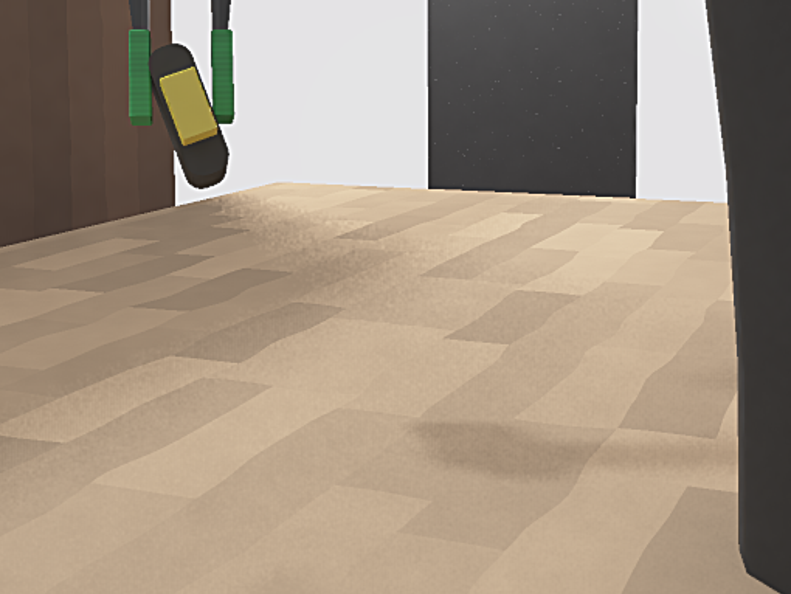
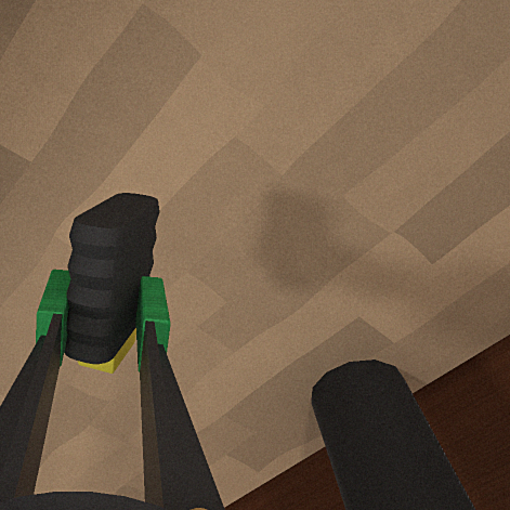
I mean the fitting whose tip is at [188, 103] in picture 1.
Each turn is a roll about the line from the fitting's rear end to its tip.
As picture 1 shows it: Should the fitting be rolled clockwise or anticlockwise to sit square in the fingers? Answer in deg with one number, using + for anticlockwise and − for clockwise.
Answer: -19
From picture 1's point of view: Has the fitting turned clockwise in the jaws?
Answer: no
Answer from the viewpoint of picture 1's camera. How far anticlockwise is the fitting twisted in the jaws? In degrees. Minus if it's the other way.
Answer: +19
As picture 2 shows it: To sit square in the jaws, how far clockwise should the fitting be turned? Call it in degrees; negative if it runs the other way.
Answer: -19
